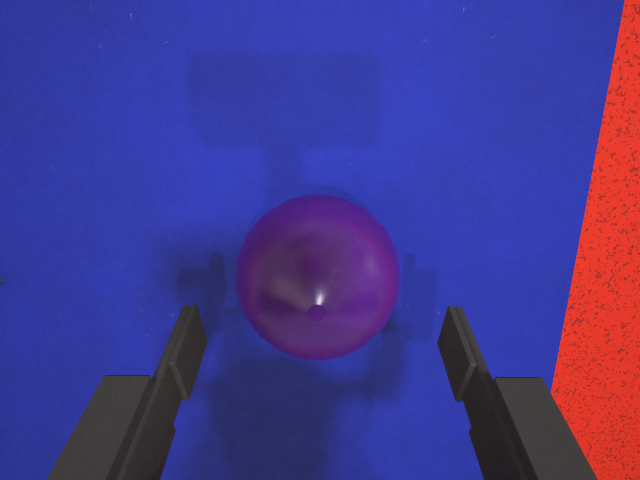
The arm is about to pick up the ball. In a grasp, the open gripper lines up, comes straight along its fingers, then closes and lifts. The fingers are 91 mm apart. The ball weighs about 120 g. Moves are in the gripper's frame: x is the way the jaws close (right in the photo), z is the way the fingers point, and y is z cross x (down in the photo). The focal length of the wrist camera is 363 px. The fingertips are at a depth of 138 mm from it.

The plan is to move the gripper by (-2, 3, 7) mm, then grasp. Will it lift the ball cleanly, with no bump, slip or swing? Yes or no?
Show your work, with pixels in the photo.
Open fingertips: (205, 315) and (431, 316)
Their height above the table: 59 mm
Way in: clear.
The fingers overlap it by 13 mm from their tips.
They meet a corner or a slope.
That's too steep for friction to hold.
Answer: No

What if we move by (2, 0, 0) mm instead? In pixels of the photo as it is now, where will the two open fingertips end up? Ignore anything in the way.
(206, 323) and (446, 324)

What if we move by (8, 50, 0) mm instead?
(240, 396) and (437, 397)

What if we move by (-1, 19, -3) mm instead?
(208, 360) and (432, 361)

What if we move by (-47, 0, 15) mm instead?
(99, 295) and (318, 296)

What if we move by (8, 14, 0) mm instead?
(229, 346) and (455, 347)

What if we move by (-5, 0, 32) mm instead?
(210, 268) and (411, 269)

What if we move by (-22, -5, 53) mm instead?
(185, 232) and (370, 233)

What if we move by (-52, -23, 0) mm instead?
(38, 278) and (301, 278)
